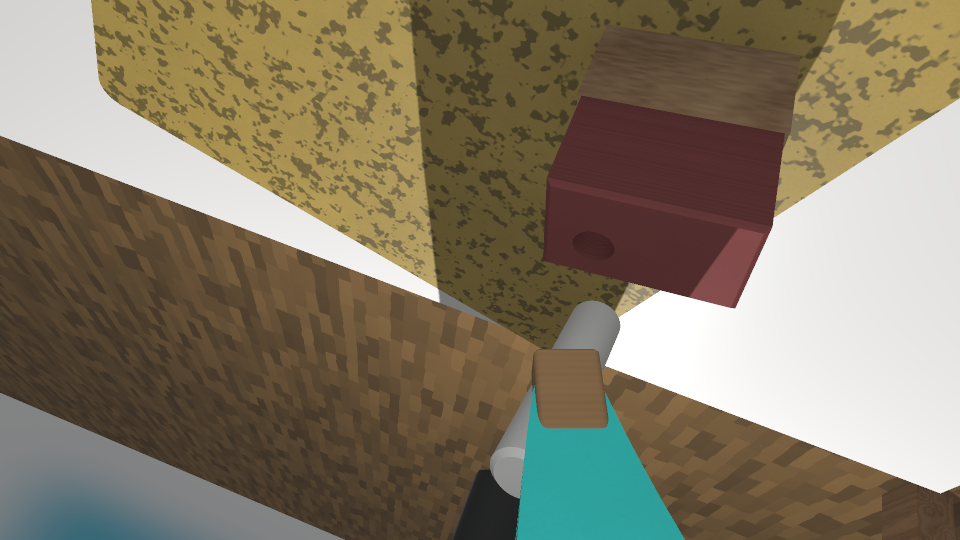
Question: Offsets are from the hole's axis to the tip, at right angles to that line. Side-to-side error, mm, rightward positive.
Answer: 6 mm
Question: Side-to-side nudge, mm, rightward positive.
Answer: -6 mm
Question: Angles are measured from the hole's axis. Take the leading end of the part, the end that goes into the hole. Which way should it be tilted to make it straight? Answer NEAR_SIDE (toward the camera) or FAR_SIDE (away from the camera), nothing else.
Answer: NEAR_SIDE
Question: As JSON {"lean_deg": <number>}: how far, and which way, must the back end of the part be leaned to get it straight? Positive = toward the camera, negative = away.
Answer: {"lean_deg": -22}
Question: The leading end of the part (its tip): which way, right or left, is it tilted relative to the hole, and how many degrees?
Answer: Right, 6°
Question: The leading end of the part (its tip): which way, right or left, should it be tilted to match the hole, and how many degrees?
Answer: Left, 6°
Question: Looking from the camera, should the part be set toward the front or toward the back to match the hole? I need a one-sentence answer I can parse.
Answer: It should be set toward the back.
